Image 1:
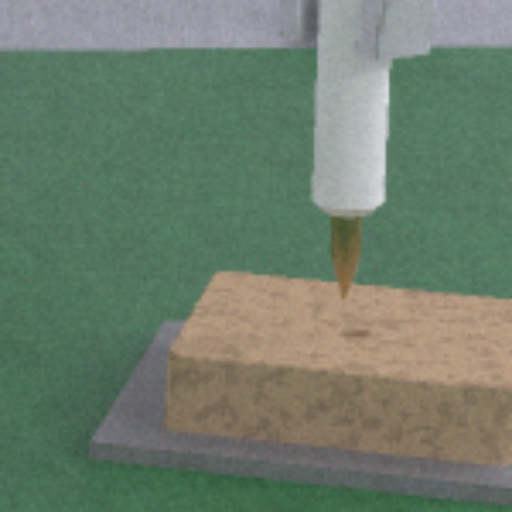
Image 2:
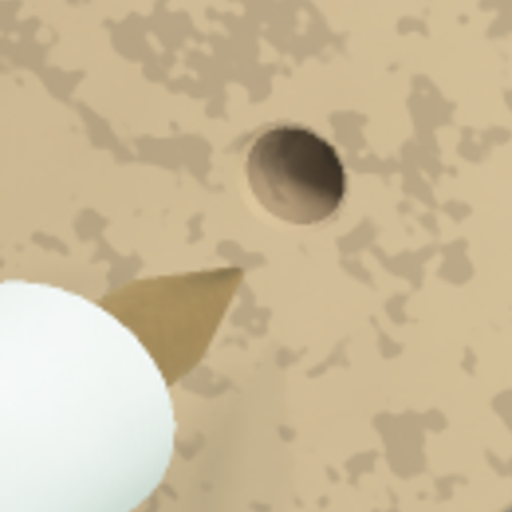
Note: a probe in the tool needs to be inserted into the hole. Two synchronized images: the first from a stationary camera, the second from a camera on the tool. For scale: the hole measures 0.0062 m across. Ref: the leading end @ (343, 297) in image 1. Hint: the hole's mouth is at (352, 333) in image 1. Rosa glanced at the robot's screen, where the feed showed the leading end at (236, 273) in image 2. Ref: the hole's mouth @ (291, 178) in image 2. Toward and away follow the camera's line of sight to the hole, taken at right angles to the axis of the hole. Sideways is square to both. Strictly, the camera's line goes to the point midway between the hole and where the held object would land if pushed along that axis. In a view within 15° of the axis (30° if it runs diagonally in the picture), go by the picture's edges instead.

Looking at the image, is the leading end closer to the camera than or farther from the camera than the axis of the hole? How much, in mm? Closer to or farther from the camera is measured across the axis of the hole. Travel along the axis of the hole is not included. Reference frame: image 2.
Farther, 2 mm
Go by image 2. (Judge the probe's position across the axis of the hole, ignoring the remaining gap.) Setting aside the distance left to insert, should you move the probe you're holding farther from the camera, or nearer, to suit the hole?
Nearer
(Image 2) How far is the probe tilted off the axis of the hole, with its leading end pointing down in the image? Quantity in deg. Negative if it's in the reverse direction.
-4
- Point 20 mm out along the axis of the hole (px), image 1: (362, 230)
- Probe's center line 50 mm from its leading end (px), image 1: (354, 35)
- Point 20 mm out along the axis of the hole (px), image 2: (104, 268)
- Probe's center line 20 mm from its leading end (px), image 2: (35, 411)
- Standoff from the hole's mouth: 8 mm
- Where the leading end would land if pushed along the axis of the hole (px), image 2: (300, 238)
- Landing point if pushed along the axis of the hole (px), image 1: (340, 336)
